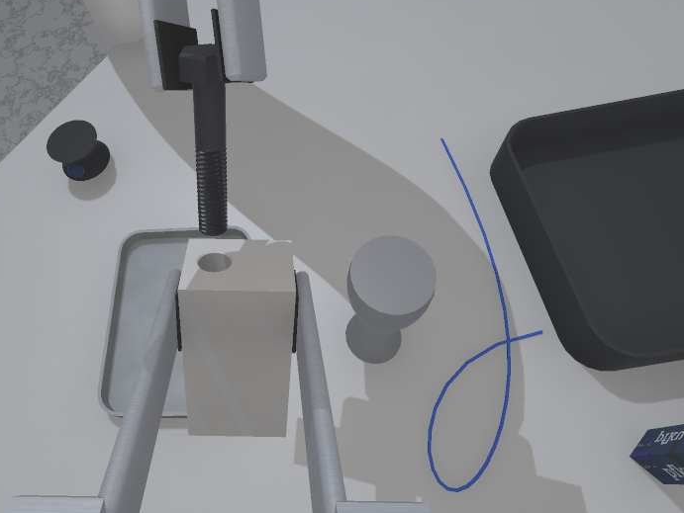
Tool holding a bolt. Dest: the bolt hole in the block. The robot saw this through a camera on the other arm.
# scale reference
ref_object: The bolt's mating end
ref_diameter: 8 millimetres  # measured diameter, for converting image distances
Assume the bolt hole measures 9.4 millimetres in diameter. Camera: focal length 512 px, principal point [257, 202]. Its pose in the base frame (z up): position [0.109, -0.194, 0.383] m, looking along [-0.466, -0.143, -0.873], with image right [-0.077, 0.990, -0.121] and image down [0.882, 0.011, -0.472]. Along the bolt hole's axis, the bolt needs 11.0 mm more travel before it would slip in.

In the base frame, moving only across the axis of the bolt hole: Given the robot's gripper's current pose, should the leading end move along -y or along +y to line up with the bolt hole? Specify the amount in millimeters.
+y, 0.1 mm
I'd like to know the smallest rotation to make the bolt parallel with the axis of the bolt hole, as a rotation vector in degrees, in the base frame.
[0, 0, 0]
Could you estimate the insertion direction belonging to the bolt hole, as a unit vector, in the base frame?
[0.54, -0.08, -0.84]
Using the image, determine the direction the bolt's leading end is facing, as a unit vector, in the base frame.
[0.54, -0.08, -0.84]
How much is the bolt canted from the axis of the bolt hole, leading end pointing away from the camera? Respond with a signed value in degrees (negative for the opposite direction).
+0.1
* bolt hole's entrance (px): [214, 261]
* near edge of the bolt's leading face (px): [213, 236]
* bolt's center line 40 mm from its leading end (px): [209, 86]
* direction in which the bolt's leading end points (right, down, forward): [-0.02, 0.87, 0.49]
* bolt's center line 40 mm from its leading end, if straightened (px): [209, 86]
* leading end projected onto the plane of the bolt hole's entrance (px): [214, 261]
